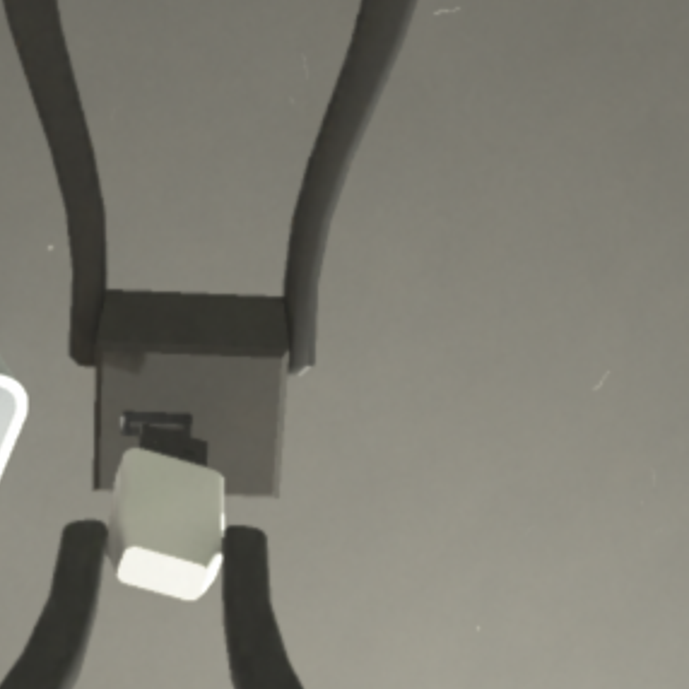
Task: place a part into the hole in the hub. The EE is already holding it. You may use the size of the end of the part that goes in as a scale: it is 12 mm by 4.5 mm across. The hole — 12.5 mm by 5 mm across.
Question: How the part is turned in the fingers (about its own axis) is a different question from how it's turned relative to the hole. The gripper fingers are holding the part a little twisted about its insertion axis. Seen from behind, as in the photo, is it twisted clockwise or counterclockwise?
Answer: Clockwise
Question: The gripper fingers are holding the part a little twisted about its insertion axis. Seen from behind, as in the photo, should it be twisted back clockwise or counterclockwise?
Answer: Counterclockwise
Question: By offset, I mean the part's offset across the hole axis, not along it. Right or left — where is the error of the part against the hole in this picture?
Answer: Right
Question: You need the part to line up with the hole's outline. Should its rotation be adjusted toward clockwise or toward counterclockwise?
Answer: It should be adjusted toward counterclockwise.
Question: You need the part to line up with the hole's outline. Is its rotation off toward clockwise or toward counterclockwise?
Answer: It's off toward clockwise.
